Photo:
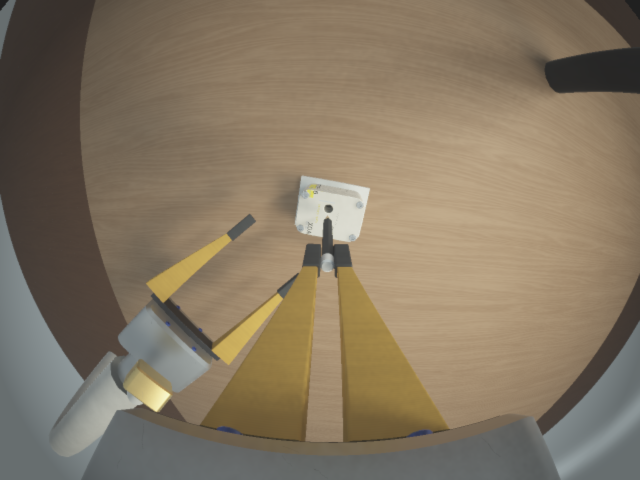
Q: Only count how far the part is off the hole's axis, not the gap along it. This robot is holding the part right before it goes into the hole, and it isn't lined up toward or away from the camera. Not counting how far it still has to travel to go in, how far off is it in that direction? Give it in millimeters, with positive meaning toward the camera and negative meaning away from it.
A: -4 mm
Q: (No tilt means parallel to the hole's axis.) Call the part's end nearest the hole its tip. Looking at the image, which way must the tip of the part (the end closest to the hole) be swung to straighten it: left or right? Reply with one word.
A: right
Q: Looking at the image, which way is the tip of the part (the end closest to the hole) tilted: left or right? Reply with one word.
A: left
